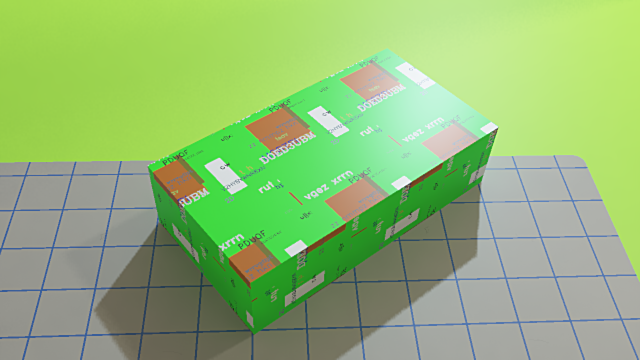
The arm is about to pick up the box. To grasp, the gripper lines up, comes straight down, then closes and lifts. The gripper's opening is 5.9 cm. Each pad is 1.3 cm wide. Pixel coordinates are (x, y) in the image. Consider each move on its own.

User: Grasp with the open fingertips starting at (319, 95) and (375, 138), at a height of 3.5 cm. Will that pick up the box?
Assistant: No.

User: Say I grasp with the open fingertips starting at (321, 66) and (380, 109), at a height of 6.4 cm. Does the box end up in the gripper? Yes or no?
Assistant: No

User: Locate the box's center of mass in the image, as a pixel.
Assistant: (328, 174)
